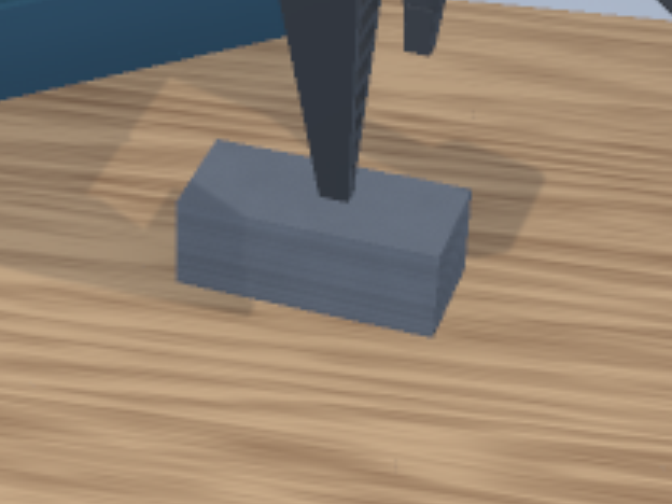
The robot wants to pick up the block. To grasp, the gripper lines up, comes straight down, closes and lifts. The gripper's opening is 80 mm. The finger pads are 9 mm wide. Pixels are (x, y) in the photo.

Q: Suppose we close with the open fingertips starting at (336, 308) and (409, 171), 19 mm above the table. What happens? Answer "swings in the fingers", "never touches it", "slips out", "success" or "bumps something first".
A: success
